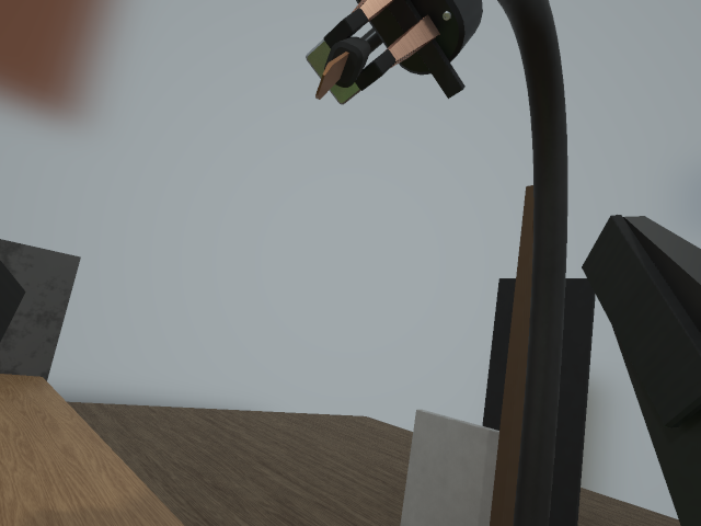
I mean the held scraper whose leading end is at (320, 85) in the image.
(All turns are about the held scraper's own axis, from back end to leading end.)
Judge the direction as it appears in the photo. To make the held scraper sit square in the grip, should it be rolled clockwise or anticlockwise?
clockwise
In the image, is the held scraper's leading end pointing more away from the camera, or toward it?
toward
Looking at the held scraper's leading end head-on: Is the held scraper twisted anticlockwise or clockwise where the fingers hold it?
anticlockwise
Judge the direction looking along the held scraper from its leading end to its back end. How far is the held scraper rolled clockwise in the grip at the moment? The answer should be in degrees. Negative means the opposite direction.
-30
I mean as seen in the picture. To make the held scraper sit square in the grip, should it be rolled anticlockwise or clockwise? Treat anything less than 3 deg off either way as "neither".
clockwise
